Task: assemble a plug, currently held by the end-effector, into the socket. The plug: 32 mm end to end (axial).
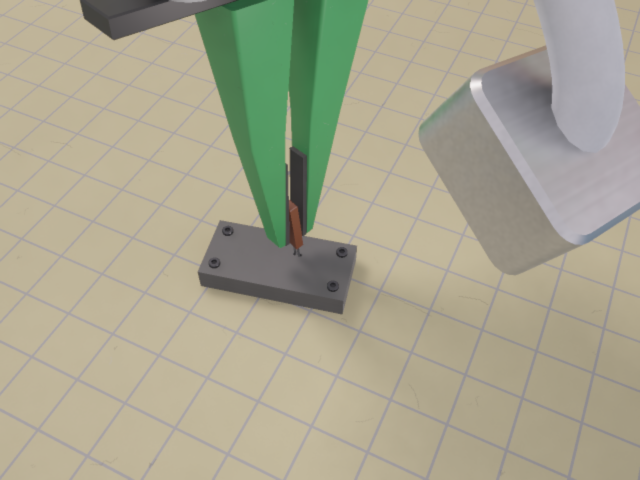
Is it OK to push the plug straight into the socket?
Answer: Not yet. Swing the plug's top 4.7 degrees right, pivoting on its tip. Twist it 36.4 degrees counterclockwise, as seen from its top. Then guide it straight in.

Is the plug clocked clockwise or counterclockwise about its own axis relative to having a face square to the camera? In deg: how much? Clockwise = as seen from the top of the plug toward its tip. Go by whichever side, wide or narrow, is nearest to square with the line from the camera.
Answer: Unclear from this view: probably between 6.0 degrees counterclockwise and 41.0 degrees counterclockwise. I'd look again from closer, or from another side.

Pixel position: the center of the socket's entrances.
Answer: (297, 254)

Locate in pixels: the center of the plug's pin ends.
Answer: (297, 254)

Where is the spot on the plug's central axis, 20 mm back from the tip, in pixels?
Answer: (292, 224)

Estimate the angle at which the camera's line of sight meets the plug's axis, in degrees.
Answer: 36.0 degrees

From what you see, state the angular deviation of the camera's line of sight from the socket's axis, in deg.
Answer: 37.5 degrees

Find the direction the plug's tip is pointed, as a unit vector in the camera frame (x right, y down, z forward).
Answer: [0.08, 0.60, 0.80]

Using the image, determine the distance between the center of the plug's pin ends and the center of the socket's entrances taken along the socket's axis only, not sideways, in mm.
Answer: 0 mm

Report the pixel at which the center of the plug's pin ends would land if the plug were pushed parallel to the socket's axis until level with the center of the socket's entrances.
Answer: (297, 254)
